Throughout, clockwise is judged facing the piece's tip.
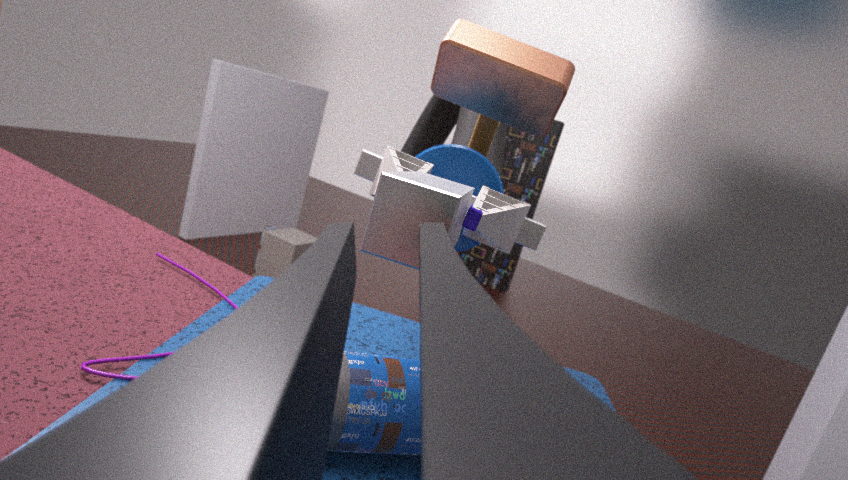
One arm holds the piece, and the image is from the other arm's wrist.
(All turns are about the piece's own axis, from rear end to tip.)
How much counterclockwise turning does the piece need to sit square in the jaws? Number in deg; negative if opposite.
-6
